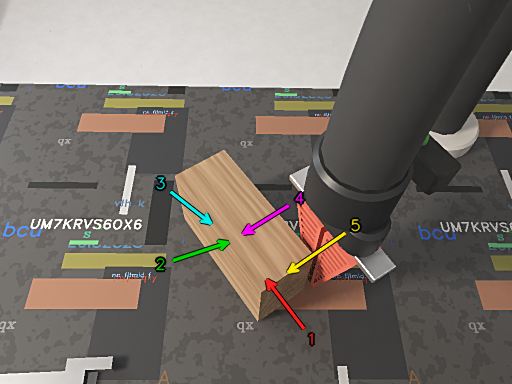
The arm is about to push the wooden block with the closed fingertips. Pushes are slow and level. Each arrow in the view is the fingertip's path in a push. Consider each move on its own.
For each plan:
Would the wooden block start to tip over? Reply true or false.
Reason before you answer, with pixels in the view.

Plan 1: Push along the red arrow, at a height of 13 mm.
Center of mass: (240, 234)
Path: (303, 327) to (267, 280)
The push is 13 mm up, and the edge of the base is 65 mm past the center of mass.
Tipping takes table friction over about 5.0, and most tables have less.
Answer: false

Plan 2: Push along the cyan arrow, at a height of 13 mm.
Center of mass: (240, 234)
Path: (171, 192) to (210, 222)
The push is 13 mm up, and the edge of the base is 68 mm past the center of mass.
Tipping takes table friction over about 5.2, and most tables have less.
Answer: false
